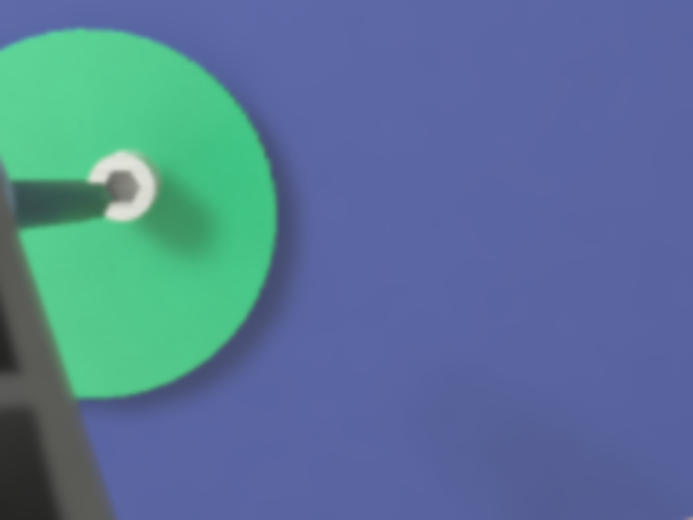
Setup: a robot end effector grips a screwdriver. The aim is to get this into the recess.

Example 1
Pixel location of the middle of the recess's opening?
(121, 187)
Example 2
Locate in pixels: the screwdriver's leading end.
(93, 200)
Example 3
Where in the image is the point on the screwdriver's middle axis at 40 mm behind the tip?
(28, 204)
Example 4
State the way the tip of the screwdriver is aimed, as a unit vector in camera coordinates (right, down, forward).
[0.02, 0.01, 1.00]
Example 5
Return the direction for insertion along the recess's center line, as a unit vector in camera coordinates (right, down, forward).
[0.00, -0.10, 1.00]
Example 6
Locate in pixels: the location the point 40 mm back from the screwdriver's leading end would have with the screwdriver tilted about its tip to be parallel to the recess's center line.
(35, 236)
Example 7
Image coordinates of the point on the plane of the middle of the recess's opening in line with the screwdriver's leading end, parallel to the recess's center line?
(129, 177)
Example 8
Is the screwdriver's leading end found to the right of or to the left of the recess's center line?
right
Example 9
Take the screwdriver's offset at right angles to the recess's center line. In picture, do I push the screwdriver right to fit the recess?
No
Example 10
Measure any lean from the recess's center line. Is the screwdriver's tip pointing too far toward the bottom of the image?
Yes
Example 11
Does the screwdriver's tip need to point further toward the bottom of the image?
No
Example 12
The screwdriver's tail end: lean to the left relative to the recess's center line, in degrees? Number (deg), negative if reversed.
1
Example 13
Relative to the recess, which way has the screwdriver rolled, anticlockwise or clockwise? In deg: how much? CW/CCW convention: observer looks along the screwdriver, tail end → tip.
clockwise, 1°
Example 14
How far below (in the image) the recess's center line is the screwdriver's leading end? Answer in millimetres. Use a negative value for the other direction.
-1.8
